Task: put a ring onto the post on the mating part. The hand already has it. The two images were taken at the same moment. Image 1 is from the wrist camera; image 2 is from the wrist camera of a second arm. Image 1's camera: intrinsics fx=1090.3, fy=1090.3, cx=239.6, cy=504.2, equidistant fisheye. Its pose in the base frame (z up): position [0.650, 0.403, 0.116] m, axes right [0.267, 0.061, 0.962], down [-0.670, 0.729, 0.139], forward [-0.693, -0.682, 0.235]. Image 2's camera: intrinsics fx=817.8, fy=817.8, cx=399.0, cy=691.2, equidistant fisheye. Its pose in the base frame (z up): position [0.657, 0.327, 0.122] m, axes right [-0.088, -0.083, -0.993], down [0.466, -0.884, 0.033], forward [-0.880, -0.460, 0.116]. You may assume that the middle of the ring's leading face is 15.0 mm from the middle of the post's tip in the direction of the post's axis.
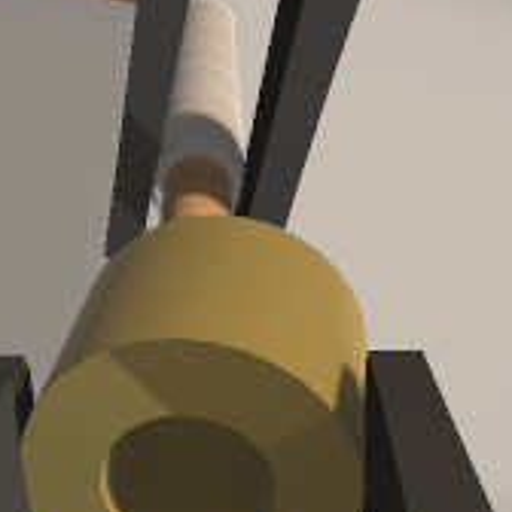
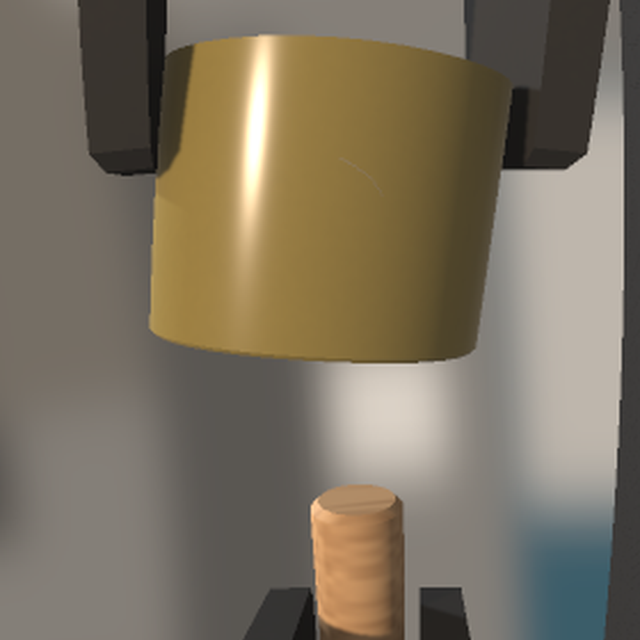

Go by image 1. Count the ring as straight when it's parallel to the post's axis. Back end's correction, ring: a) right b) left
a

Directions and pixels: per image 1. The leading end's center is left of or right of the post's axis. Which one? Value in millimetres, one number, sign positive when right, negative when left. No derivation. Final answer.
2.9

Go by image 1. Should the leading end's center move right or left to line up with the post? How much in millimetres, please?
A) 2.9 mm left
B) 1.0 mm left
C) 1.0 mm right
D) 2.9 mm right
A

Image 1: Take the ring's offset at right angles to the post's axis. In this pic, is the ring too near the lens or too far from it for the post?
Too far

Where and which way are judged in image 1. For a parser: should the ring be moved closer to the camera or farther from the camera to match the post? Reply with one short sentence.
It should be moved closer to the camera.

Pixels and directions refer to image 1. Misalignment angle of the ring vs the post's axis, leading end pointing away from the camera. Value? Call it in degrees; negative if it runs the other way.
-2

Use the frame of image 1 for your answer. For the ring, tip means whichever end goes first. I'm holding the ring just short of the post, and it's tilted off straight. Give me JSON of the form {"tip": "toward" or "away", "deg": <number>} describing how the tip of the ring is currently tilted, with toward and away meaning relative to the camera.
{"tip": "toward", "deg": 2}
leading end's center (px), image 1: (223, 345)
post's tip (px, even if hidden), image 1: (193, 270)
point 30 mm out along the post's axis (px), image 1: (187, 428)
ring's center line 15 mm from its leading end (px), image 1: (200, 440)
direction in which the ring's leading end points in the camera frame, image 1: [0.11, -0.62, 0.78]
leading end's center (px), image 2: (313, 331)
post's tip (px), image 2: (356, 499)
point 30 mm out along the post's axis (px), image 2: (345, 145)
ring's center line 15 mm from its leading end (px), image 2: (330, 148)
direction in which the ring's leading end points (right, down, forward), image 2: [-0.11, 0.82, 0.56]
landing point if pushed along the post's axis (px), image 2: (322, 498)
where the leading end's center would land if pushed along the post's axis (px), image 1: (222, 276)
